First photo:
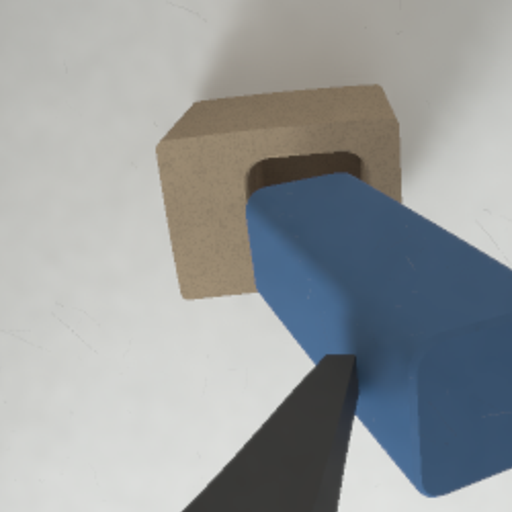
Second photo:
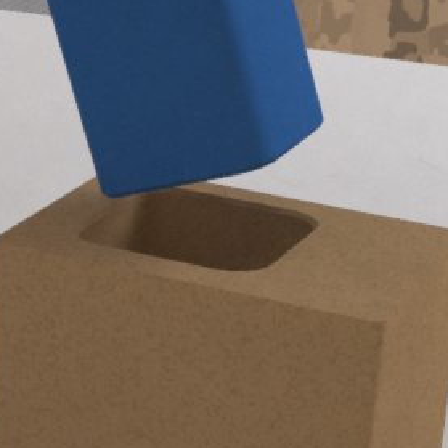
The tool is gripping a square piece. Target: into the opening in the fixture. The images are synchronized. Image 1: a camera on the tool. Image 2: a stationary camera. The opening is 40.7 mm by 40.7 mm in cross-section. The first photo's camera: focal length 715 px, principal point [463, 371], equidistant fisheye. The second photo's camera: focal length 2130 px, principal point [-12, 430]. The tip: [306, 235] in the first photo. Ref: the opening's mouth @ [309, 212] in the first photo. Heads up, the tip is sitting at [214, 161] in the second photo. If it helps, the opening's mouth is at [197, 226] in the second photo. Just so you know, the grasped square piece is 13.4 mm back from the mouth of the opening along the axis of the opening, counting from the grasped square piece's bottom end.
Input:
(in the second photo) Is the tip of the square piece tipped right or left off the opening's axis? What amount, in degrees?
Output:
19° right
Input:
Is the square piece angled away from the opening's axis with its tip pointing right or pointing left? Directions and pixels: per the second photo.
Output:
Right
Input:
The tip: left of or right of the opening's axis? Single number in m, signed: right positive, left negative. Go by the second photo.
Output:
0.0025
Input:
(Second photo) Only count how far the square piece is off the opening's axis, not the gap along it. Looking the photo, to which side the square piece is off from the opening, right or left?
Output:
Right
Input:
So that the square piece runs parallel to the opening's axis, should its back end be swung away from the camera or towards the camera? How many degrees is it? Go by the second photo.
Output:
7° towards
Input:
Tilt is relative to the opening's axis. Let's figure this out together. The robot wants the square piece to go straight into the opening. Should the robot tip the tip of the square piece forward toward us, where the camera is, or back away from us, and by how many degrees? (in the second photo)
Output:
Back away from us, 7 degrees.
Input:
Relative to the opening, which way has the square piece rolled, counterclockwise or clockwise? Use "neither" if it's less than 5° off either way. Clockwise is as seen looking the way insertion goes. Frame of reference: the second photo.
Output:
neither
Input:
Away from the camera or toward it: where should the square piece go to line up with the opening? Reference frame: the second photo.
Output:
Toward it
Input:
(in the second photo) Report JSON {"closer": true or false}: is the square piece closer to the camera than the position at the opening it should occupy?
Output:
{"closer": false}
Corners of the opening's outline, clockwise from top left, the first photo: [244, 161], [365, 150], [371, 260], [258, 271]
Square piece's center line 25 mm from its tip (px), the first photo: [334, 260]
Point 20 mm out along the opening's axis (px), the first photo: [309, 232]
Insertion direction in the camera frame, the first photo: [-0.18, -0.53, 0.83]
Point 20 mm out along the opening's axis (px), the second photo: [204, 133]
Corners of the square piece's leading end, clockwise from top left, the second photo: [99, 201], [171, 153], [327, 121], [263, 170]
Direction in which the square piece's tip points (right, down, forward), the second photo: [0.28, 0.92, 0.26]
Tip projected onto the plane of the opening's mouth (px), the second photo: [209, 223]
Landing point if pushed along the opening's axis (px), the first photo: [306, 221]
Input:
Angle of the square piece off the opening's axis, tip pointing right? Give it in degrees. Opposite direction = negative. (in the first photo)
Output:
-20
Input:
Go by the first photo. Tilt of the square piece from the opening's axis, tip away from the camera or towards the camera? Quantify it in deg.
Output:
4° away
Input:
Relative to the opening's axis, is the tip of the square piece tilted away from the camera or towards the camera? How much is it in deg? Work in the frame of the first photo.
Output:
4° away
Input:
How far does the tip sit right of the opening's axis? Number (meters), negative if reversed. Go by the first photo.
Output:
-0.0008
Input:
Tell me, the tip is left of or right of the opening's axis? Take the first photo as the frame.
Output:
Left
